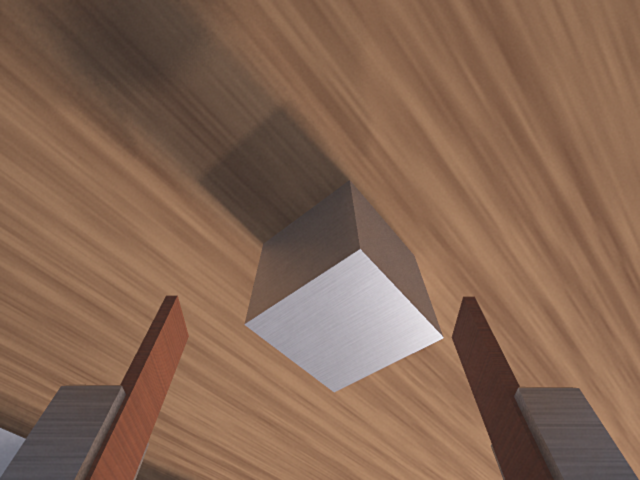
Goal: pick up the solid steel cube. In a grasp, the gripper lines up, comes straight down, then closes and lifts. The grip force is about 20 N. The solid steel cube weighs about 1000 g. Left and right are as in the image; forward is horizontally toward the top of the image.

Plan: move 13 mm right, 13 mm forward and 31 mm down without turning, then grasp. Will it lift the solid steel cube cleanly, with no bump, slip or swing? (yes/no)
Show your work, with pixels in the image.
Open fingertips: [238, 228] and [472, 229]
Their height above the table: 28 mm
Way in: clear.
The fingers overlap it by 23 mm from their tips.
They meet a corner or a slope.
That's too steep for friction to hold.
Answer: no

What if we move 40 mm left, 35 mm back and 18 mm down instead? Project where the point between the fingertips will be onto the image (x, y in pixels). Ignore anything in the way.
[222, 346]

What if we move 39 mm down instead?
[320, 246]

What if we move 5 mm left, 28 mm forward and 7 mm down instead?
[303, 227]

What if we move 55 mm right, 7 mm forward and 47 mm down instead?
[454, 220]
